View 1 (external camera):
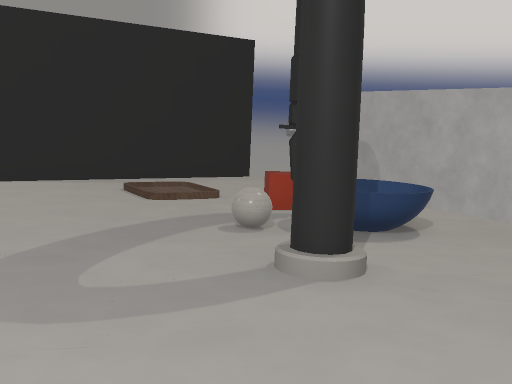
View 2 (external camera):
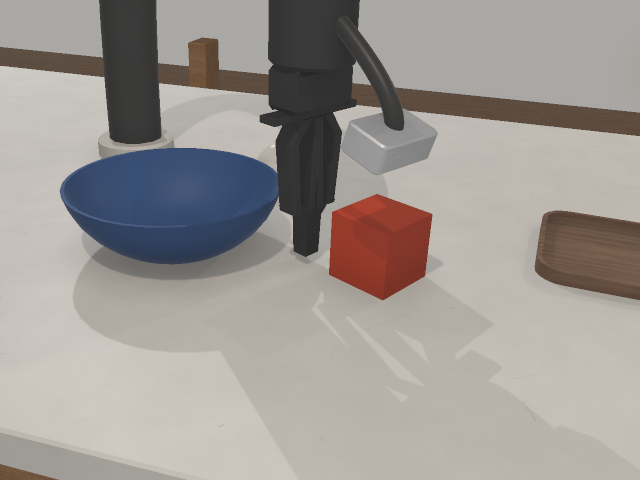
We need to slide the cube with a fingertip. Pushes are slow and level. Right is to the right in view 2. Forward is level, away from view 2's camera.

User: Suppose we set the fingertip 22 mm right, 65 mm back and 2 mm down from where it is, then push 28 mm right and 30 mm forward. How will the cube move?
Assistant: It slides along with almost no turn.
